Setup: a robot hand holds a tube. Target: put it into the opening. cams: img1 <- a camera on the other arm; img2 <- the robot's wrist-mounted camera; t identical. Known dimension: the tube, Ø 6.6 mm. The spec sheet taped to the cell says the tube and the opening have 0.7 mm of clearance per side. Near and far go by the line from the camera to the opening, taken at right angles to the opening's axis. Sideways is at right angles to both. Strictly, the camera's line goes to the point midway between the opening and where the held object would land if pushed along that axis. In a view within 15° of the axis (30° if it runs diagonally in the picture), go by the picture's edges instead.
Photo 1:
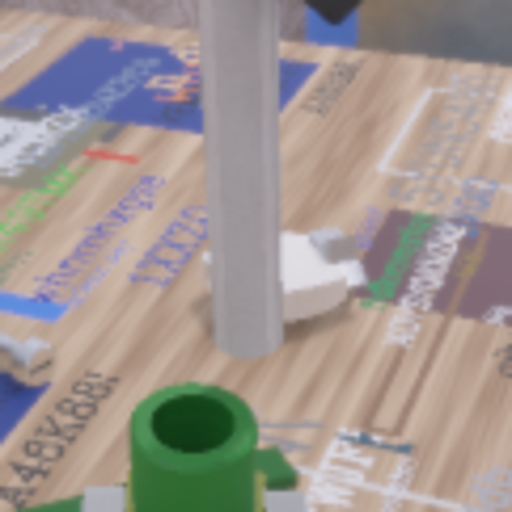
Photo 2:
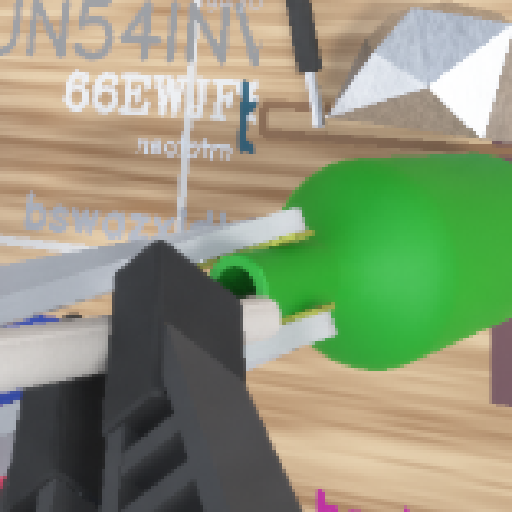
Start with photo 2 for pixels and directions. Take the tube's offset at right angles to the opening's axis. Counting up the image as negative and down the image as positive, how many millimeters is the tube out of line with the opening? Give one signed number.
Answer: +5.0 mm
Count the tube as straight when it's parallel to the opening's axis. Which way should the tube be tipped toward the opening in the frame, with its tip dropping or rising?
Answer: rising
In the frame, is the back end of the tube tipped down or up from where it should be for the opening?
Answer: up
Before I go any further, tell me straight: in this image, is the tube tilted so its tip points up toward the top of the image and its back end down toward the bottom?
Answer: No
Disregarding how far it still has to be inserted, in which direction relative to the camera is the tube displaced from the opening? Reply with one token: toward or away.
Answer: toward
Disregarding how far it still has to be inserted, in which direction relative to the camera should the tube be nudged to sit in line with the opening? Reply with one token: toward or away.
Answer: away
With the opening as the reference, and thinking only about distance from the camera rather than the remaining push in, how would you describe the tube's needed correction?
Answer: Further from the camera
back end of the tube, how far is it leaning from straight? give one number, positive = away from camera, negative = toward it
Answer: -5°
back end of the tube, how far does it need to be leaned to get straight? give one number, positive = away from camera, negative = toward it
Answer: +5°
